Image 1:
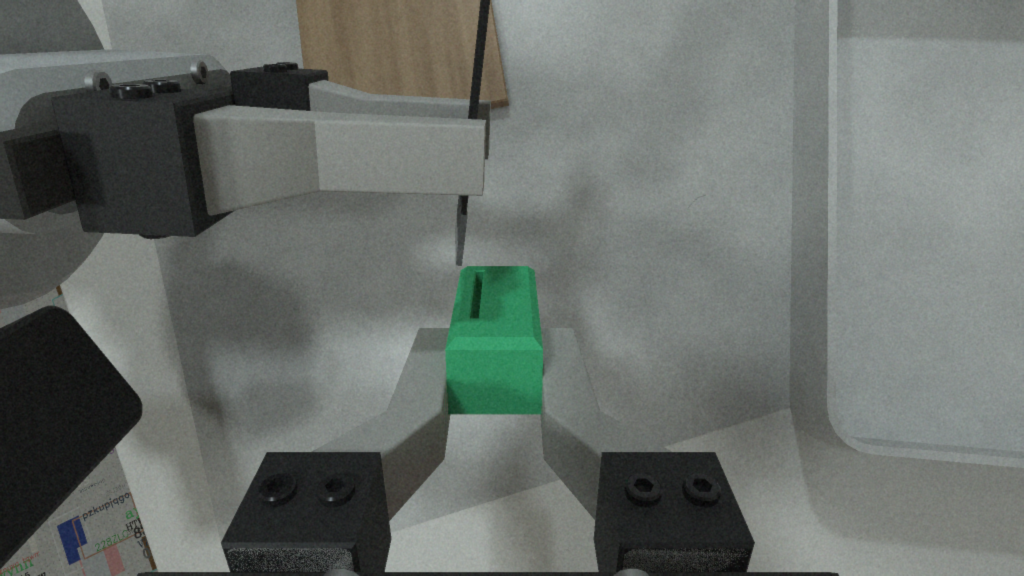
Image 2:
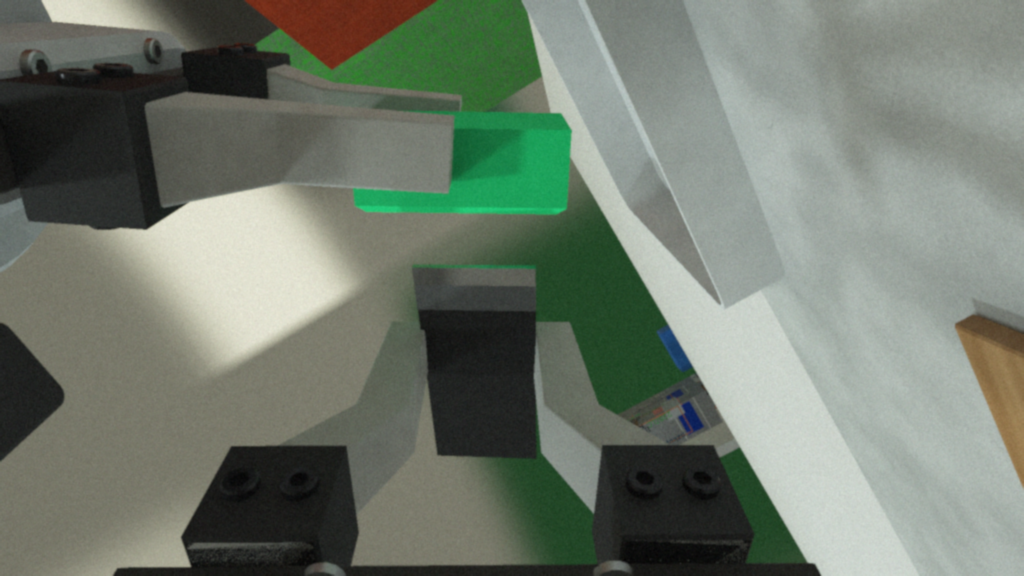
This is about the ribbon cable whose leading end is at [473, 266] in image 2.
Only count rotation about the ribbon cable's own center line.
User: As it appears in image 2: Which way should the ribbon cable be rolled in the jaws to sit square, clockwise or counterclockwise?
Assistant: counterclockwise
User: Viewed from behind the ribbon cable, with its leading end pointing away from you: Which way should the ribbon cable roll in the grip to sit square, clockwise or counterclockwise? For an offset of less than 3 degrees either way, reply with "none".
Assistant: clockwise
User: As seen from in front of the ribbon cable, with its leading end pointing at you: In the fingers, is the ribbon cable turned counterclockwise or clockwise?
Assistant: clockwise
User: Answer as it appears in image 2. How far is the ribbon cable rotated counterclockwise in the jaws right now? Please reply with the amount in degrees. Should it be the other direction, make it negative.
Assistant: -5
